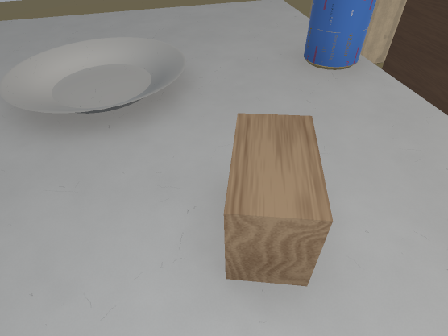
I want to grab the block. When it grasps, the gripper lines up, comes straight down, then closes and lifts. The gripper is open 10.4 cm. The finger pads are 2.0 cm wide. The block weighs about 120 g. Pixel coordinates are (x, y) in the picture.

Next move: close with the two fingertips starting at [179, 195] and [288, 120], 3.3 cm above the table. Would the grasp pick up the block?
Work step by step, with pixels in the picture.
Way in: clear.
The fingers overlap it by 2.3 cm from their tips.
They meet a corner or a slope.
That's too steep for friction to hold.
Answer: No.
